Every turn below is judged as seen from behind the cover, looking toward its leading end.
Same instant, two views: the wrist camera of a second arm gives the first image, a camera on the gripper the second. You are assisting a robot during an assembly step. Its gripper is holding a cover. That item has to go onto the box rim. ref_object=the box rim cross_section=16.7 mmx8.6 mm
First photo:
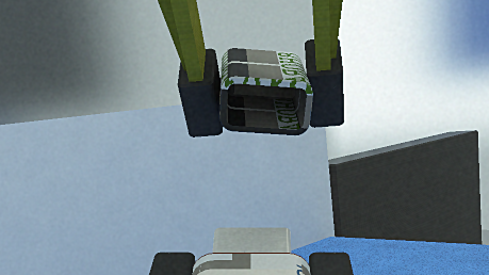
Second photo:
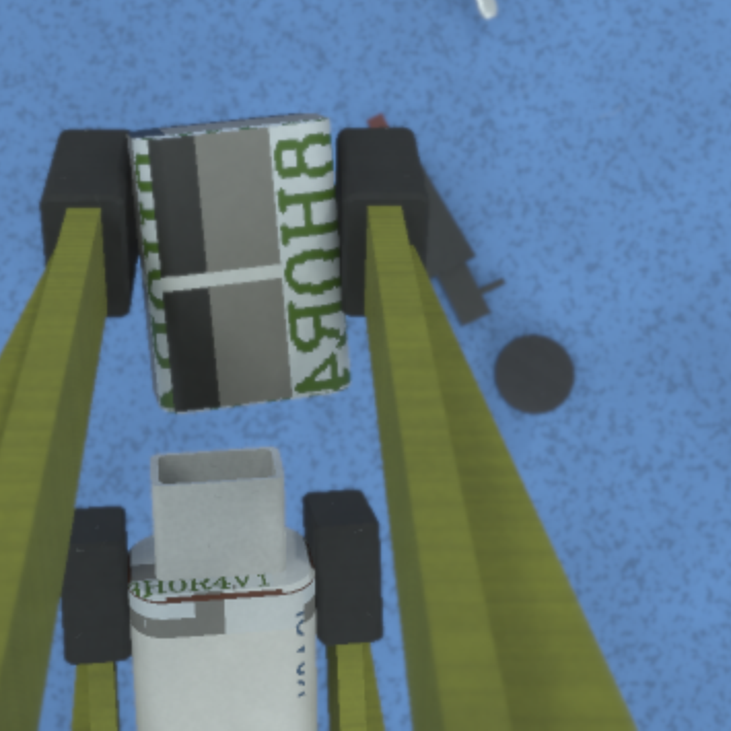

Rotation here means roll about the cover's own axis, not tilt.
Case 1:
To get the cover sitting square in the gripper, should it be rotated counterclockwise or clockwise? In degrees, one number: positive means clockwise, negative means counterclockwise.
10
